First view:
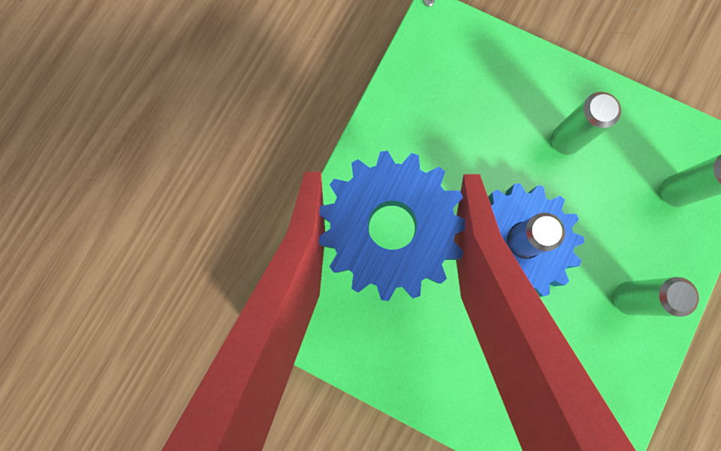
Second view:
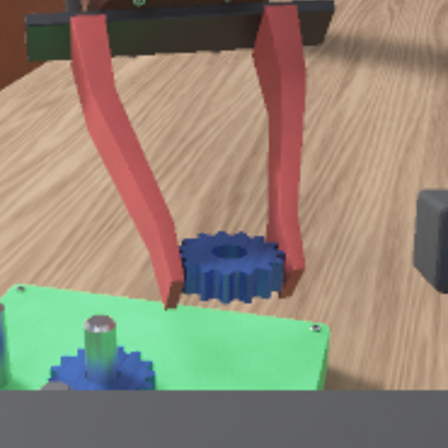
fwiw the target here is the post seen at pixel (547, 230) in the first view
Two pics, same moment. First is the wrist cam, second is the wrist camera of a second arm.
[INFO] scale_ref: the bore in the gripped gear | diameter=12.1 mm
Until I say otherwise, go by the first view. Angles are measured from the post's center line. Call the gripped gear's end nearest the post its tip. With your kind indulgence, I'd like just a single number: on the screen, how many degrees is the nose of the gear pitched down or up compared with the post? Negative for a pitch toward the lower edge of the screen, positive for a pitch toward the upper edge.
+3°
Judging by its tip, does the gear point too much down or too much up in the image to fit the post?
up
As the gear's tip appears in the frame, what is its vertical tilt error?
Tip tilted up
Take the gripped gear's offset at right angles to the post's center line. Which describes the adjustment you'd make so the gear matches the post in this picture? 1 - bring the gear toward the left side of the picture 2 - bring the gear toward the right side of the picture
2
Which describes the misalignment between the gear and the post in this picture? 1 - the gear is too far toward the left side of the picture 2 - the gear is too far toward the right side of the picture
1
